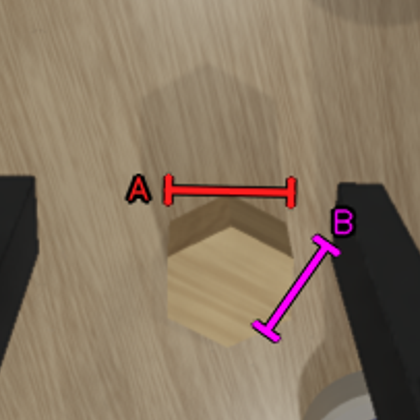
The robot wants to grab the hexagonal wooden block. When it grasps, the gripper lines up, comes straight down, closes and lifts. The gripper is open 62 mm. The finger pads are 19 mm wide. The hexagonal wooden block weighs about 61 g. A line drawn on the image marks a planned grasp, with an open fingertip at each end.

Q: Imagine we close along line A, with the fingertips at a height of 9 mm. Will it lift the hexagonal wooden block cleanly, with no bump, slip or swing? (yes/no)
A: no
